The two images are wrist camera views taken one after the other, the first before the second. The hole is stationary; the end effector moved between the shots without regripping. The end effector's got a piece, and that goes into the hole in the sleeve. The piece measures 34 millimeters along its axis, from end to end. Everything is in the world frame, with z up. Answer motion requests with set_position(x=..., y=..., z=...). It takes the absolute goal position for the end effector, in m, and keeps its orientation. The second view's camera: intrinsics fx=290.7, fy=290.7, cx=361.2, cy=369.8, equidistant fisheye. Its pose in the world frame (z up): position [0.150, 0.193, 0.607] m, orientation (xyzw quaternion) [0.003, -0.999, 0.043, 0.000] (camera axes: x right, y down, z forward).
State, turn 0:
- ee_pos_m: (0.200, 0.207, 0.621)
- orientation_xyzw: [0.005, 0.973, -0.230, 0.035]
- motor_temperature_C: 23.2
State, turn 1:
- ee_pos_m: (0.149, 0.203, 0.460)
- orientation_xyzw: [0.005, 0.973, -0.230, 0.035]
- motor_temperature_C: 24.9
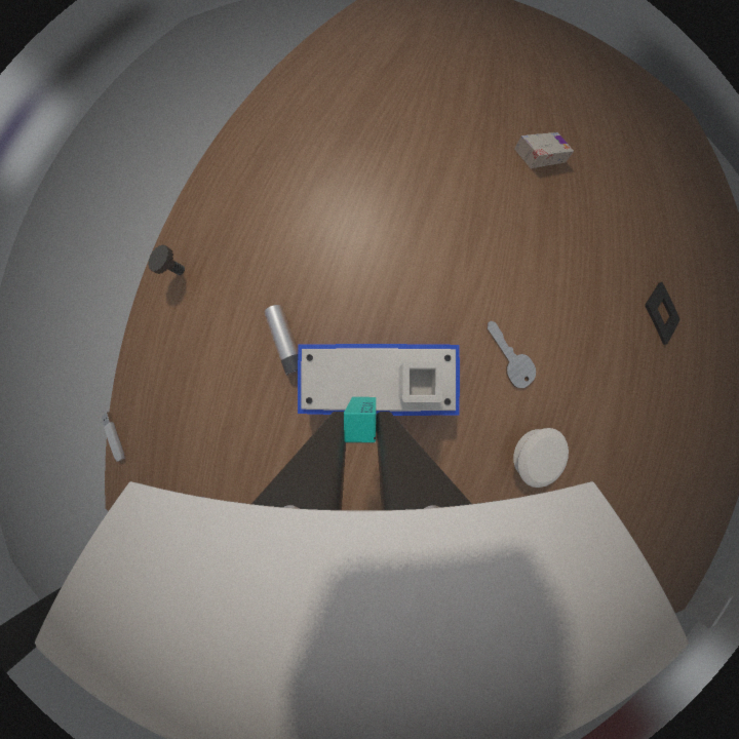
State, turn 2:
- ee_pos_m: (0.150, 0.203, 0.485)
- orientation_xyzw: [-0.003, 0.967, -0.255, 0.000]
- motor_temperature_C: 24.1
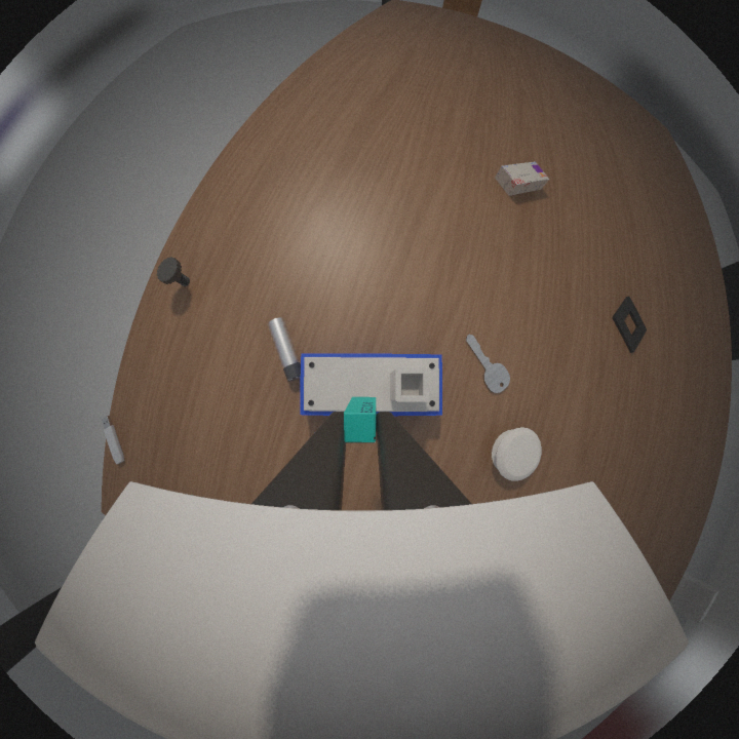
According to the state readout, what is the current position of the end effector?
(0.150, 0.203, 0.485)
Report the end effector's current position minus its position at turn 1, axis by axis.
(0.001, 0.000, 0.025)
